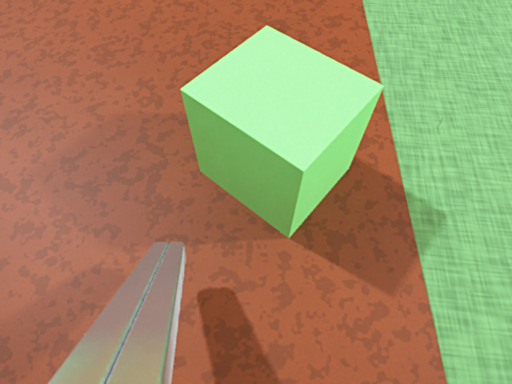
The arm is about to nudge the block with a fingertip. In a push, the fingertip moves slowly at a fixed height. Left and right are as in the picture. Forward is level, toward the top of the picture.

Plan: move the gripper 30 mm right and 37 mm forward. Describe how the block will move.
It slides along with almost no turn.

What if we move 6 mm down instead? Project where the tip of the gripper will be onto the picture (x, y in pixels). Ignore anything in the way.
(174, 255)
